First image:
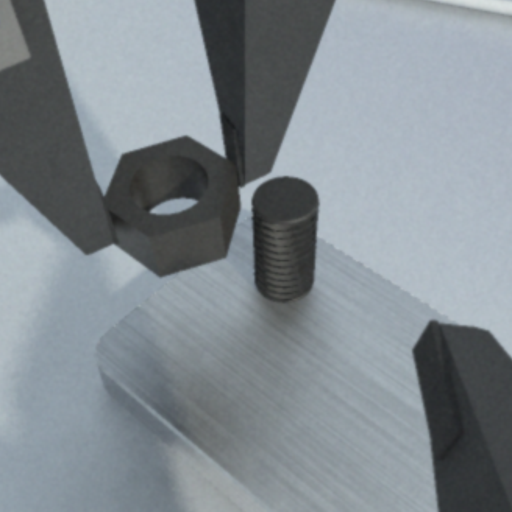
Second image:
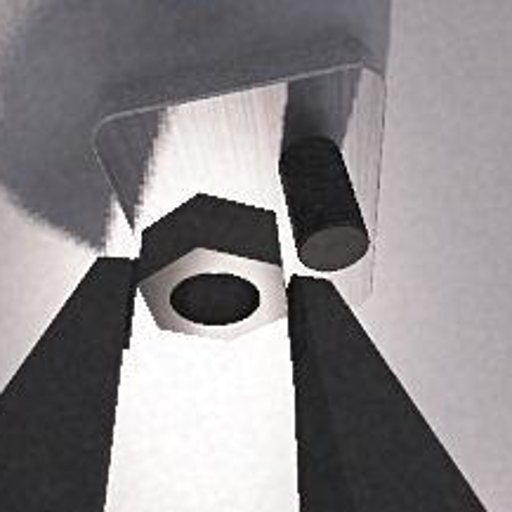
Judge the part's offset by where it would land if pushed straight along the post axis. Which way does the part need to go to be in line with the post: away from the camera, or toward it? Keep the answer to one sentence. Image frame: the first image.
It needs to go away from the camera.
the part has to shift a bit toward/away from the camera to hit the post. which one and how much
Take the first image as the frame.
away, 9 mm
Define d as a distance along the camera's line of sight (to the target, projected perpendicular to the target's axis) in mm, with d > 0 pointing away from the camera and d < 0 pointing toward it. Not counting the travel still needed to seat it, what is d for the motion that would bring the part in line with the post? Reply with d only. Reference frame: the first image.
9
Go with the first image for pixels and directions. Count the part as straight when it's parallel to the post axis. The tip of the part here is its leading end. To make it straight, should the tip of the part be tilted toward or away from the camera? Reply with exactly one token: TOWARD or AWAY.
TOWARD
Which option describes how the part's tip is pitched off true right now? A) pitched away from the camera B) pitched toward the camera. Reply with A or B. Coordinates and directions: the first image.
A
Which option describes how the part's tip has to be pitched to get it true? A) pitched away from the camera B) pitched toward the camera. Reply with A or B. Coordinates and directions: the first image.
B
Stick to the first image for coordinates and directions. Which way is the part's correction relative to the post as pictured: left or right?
Right
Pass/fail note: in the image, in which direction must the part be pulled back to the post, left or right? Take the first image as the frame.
Right
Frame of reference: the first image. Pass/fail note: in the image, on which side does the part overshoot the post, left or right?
Left
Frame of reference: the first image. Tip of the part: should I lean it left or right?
Left.
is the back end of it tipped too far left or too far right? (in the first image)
left
